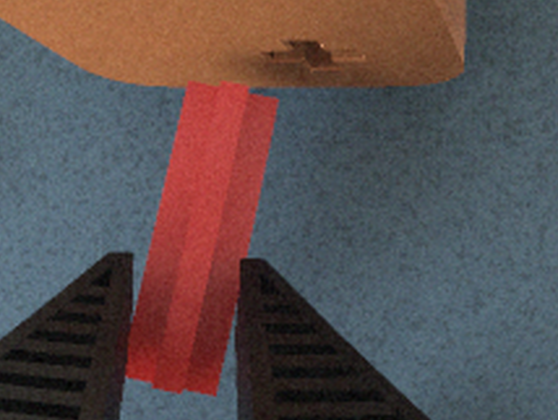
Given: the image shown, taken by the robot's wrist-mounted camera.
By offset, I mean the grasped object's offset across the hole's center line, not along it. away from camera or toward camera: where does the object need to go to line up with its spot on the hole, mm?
toward camera, 4.7 mm

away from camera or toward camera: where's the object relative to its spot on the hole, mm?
away from camera, 4.7 mm

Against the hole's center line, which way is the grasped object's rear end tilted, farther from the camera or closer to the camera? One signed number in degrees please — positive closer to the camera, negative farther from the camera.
-2

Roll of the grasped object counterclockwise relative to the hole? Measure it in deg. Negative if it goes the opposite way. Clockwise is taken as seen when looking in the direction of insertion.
-24
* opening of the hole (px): (312, 56)
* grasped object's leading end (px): (233, 92)
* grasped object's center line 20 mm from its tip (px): (202, 231)
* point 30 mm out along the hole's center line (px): (291, 275)
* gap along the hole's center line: 5.0 mm
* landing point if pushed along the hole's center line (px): (237, 58)
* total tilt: 6°
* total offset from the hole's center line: 11.5 mm
